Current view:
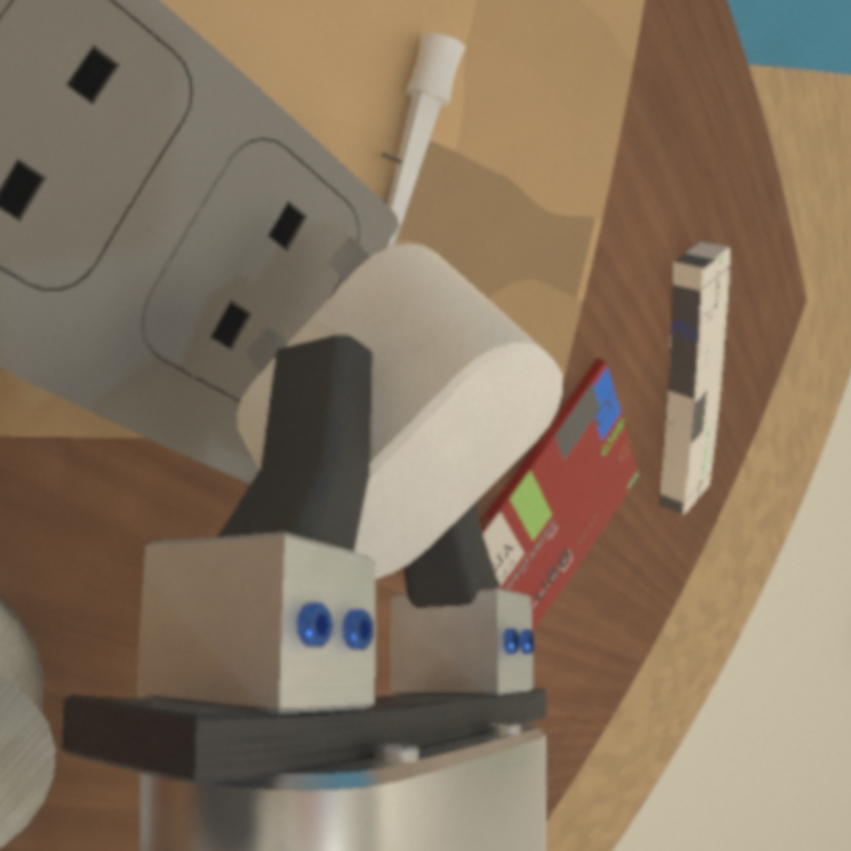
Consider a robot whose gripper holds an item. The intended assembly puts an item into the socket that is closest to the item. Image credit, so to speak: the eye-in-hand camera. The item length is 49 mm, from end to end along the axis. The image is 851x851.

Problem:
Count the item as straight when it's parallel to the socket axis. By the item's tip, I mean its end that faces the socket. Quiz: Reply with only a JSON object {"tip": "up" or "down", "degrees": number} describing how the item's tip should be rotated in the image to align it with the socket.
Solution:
{"tip": "down", "degrees": 20}
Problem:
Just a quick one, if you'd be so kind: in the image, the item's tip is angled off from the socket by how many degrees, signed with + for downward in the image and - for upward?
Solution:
-20°
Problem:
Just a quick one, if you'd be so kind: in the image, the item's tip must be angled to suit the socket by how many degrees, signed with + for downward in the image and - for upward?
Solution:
+20°
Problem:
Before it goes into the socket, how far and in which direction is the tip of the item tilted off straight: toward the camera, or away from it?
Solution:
5° away from the camera
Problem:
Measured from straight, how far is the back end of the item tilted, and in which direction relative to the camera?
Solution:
5°, toward the camera
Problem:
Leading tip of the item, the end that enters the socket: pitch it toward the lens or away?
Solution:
Toward the lens
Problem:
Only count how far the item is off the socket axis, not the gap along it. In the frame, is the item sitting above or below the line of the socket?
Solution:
Below
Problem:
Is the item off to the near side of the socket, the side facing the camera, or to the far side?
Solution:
far
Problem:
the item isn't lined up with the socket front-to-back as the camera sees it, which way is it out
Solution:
back, away from the camera
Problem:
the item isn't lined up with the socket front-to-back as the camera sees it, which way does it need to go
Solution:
forward, toward the camera
